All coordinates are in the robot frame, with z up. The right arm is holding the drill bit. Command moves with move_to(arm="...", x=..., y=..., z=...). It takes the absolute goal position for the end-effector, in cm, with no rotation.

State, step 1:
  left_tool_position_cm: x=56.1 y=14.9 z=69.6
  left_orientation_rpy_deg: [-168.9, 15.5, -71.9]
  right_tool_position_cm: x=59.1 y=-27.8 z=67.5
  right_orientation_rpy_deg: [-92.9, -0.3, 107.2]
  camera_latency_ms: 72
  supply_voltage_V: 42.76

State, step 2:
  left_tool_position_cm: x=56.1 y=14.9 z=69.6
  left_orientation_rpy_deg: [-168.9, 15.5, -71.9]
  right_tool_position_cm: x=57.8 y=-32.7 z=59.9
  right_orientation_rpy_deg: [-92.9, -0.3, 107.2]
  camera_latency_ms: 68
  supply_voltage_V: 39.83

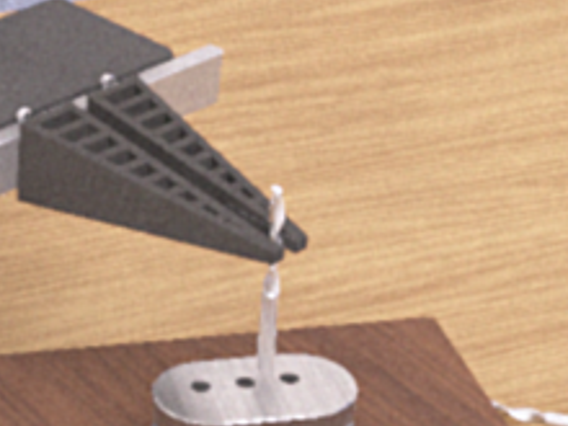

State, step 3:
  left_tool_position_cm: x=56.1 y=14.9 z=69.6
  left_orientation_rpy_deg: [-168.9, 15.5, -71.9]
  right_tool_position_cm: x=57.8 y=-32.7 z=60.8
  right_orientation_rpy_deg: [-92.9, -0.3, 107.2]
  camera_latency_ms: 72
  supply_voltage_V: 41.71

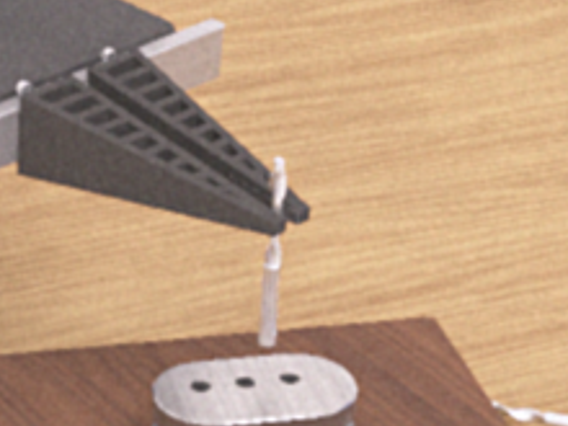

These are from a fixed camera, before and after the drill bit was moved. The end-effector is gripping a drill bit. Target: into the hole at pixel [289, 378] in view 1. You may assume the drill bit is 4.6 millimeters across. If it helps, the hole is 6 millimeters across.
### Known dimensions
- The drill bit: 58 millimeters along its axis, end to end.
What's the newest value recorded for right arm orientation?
[-92.9, -0.3, 107.2]

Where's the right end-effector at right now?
x=57.8 y=-32.7 z=60.8
